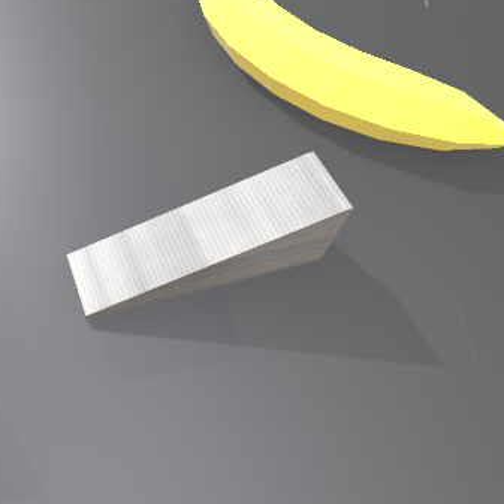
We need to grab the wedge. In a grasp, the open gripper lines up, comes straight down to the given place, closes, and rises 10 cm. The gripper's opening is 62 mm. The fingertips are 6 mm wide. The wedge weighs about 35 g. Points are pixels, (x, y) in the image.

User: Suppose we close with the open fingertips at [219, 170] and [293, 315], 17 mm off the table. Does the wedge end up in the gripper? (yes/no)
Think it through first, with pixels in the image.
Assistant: Way in: clear.
The fingers overlap it by 6 mm from their tips.
Width at the pads: 25 mm
Once gripped, the pads press on it head-on.
Weight: about 35 g
Center of mass: [229, 235], 5 mm horizontally from the middle of where it's gripped
The pads can hold that.
Answer: yes
